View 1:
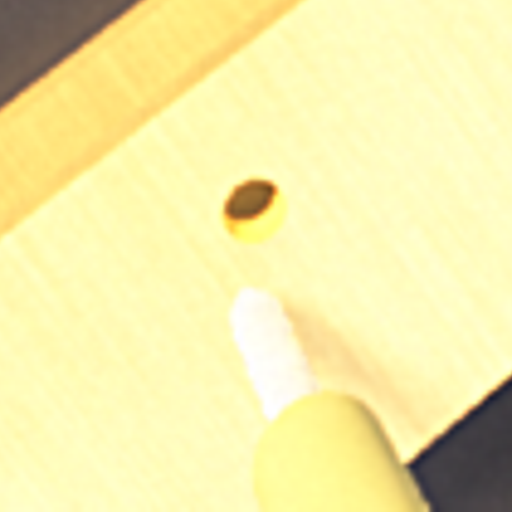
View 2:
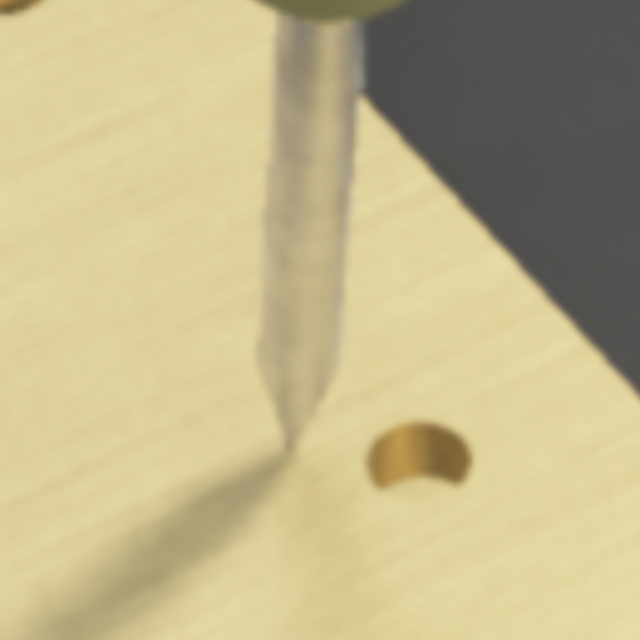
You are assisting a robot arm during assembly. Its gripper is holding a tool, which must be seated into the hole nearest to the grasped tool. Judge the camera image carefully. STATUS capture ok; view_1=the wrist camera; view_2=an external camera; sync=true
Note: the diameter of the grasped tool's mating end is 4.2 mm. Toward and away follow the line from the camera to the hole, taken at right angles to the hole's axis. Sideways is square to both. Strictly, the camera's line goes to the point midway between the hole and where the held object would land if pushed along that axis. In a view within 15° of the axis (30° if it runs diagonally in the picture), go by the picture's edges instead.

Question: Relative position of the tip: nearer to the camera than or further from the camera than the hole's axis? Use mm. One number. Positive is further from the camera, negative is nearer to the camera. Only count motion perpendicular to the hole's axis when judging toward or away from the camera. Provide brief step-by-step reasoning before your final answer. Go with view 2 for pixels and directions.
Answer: View 2: tip at (292, 445), hole at (418, 461)
View 1: tip at (244, 290), hole at (254, 210)
Let g be the gap along the axis, d the offset away from view 2's camera, and s the offset to the right in view 2
s ≈ -6.4 mm
In view 2 it looks 1.2 mm out along the axis: 0.66 g + 0.75 d + 0.02 s = 1.2
In view 1 it looks -3.2 mm across the axis (right is positive): -0.96 d + 0.27 s = -3.2
Solving: g = 0.3 mm, d = 1.5 mm
Final answer: 1.5
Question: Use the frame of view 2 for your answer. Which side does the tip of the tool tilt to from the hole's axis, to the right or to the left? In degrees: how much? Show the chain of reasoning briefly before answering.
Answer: Tip at (292, 445)
20 mm back along its center line: (310, 170)
If it were straight, that would be at (270, 169)
The difference has a component of 39.7 px to the right
At about 20.75 px/mm, that's 39.7 / 20.75 = 1.9 mm
Its back end leans asin(1.9 / 20) = 5° that way, so its tip points to the left
Final answer: left, 5 deg
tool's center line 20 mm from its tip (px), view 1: (285, 383)
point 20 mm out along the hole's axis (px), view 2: (405, 185)
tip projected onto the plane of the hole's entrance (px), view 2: (292, 447)
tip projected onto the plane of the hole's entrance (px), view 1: (244, 289)
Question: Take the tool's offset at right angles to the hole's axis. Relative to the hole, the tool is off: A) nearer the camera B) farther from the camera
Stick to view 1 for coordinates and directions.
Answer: B
